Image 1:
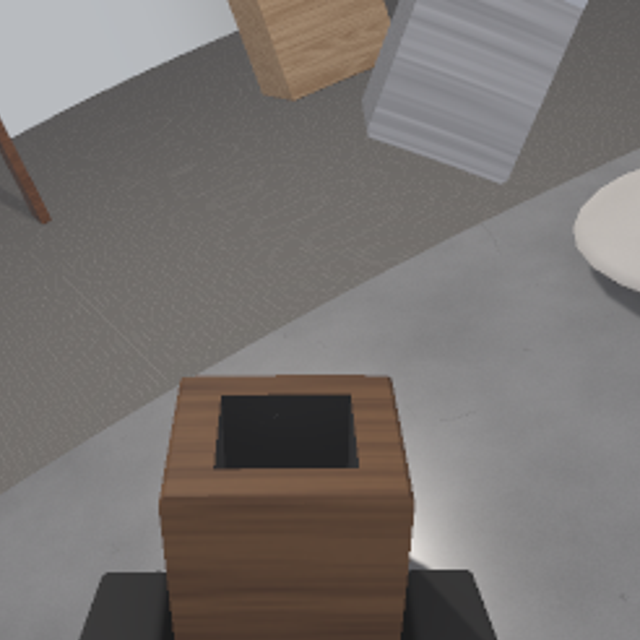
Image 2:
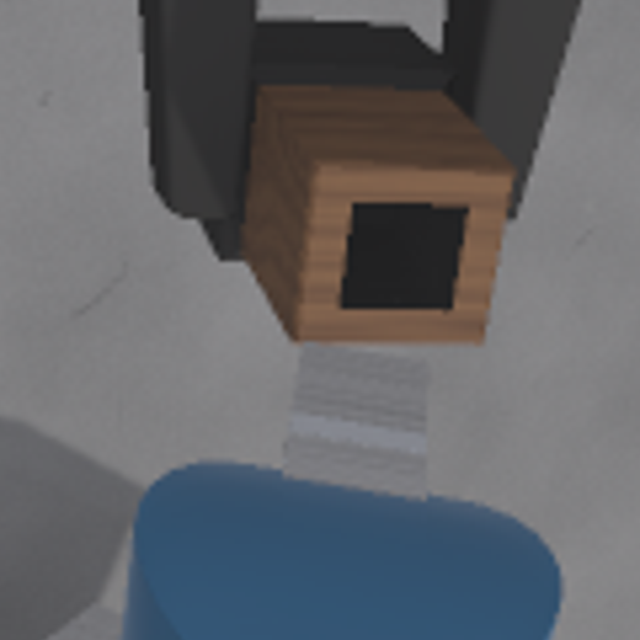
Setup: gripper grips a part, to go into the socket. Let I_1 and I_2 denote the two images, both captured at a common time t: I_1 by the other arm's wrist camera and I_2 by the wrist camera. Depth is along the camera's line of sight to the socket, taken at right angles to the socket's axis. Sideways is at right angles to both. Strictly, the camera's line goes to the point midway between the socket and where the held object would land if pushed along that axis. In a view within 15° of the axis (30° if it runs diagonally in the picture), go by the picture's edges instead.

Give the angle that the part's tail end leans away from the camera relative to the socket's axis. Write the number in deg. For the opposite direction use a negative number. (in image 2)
-11

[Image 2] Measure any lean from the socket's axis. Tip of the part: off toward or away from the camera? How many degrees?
Away, 11°

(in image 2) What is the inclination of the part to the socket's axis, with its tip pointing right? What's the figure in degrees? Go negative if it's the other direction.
+14

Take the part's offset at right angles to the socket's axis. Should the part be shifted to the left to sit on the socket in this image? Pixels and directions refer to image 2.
No

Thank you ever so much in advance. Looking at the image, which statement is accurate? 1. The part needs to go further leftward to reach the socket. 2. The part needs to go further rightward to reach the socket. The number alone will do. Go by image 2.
2
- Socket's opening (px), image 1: (286, 429)
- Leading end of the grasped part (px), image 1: (428, 143)
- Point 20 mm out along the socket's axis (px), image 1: (284, 153)
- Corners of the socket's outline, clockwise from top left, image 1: (221, 395), (350, 394), (359, 468), (213, 469)
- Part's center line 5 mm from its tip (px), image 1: (457, 73)
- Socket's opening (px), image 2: (403, 257)
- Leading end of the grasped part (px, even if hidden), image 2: (355, 402)
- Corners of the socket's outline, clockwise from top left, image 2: (352, 201), (469, 205), (451, 310), (338, 308)
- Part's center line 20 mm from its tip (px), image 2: (343, 540)
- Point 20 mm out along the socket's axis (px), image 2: (481, 366)
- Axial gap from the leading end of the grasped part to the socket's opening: 20.1 mm
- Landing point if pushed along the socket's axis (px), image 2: (289, 288)
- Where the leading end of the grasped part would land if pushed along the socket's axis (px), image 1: (409, 407)
